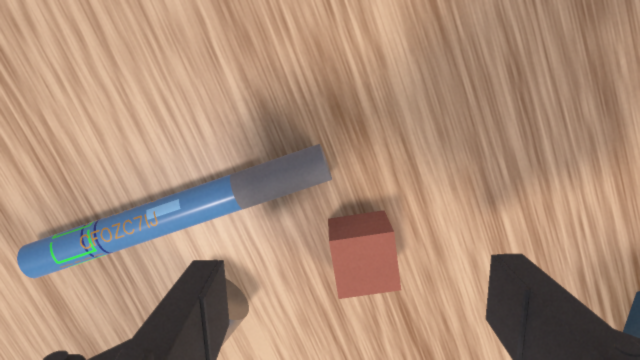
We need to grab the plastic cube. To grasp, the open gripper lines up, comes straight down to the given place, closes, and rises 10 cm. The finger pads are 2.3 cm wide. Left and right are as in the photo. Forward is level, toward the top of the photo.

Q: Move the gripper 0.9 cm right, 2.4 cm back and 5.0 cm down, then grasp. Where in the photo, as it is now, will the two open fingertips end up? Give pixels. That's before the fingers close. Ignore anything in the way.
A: (273, 282) and (458, 278)

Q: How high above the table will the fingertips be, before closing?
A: 0.9 cm

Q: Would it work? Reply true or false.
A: true

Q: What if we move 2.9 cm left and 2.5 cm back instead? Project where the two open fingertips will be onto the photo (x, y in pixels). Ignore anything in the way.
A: (144, 358) and (392, 353)

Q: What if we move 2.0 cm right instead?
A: (290, 292) and (551, 287)

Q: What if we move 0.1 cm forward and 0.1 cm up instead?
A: (226, 290) and (489, 284)

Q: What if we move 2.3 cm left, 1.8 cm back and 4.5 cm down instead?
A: (199, 276) and (390, 272)
